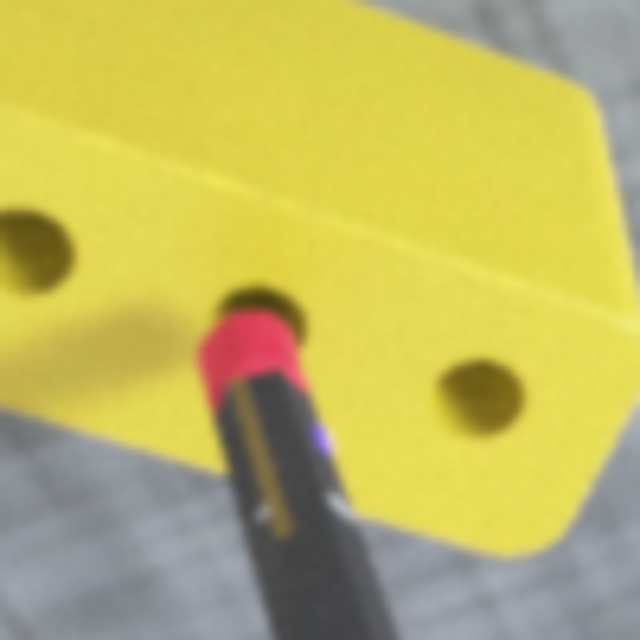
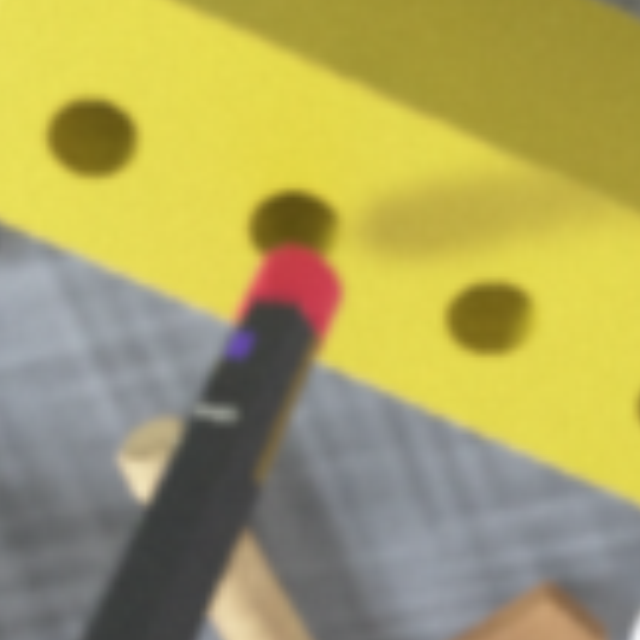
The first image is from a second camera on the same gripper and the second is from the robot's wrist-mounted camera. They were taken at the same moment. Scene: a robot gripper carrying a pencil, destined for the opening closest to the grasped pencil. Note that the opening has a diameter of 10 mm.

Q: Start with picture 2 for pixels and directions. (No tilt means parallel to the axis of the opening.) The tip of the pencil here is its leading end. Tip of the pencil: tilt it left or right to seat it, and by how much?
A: Left by 13°
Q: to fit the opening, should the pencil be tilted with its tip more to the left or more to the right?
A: left
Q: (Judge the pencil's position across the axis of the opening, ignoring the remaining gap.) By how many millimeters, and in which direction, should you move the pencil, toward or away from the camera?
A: 2.0 mm toward the camera
